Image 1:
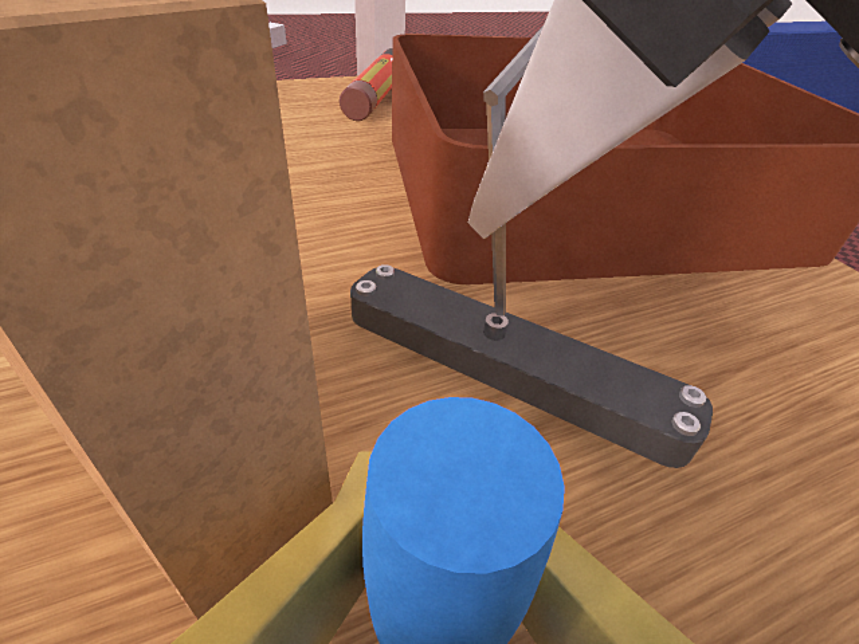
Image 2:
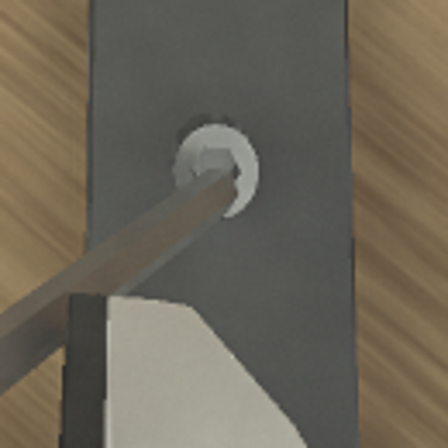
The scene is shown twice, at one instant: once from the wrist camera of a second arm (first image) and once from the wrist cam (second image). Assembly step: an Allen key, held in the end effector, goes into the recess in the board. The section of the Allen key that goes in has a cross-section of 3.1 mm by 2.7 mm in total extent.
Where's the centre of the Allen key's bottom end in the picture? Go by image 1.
[500, 312]

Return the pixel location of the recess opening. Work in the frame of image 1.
[496, 320]

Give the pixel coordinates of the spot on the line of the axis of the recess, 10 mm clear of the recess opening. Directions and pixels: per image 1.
[502, 291]

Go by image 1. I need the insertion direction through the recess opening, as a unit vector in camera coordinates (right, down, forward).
[-0.06, 0.76, 0.65]

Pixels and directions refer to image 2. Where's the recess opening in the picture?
[216, 171]

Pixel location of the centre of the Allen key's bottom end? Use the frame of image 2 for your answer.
[219, 189]

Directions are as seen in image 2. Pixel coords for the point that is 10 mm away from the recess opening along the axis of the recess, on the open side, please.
[228, 203]

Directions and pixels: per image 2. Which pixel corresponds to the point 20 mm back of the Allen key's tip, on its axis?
[136, 252]

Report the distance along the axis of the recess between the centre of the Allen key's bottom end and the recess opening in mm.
3.3 mm

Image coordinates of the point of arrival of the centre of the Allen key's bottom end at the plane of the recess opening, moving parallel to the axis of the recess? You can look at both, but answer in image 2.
[215, 179]

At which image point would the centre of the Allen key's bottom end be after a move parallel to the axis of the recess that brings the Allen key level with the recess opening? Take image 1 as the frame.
[498, 321]

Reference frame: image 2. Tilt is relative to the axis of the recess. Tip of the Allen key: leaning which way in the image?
Right

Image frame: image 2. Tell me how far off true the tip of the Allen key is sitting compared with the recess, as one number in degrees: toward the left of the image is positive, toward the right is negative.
-20°

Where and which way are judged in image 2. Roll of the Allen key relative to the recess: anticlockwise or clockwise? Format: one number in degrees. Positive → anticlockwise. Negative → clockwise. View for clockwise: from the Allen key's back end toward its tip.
-4

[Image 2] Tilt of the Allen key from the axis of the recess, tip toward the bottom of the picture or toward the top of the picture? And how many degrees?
1° down

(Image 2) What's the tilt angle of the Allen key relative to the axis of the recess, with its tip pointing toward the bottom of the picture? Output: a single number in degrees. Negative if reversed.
1

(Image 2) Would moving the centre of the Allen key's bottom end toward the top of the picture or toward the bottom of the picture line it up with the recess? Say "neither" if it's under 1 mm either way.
neither

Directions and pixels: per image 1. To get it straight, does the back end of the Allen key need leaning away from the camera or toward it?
Away from the camera

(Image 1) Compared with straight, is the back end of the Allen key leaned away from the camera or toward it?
Toward the camera
